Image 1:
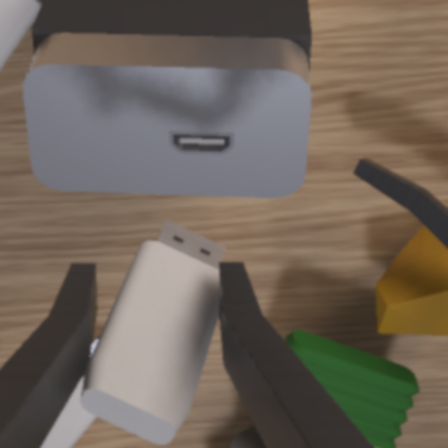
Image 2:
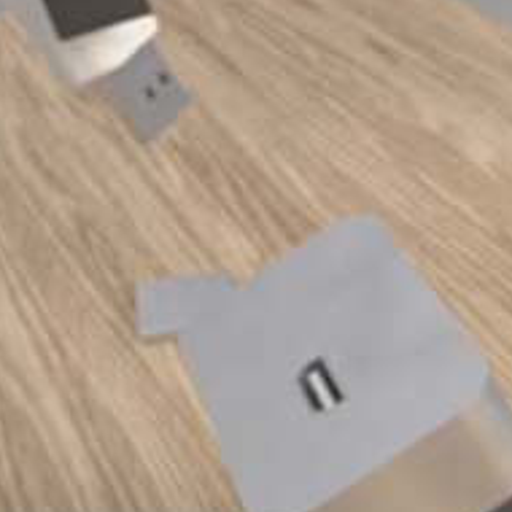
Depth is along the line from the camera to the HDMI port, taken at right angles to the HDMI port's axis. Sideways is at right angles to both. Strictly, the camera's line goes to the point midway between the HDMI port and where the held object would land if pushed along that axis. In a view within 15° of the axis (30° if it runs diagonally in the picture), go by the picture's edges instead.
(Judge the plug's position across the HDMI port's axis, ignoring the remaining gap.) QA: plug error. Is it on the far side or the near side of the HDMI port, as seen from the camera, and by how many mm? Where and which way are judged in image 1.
Near side, 3.9 mm
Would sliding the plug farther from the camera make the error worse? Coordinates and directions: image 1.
No
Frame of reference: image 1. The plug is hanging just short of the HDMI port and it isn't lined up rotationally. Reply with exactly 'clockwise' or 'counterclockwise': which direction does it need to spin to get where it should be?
counterclockwise
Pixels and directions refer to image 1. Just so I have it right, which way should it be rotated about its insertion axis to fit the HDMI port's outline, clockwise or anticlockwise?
Anticlockwise
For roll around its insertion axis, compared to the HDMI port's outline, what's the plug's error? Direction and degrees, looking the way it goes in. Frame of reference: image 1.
Clockwise 21°
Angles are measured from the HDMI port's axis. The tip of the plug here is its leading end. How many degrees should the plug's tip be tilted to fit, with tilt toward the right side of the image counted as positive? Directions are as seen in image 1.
-11°
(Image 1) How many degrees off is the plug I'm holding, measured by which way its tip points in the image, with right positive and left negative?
11°
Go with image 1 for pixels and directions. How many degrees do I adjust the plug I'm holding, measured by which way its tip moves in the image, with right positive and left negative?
-11°
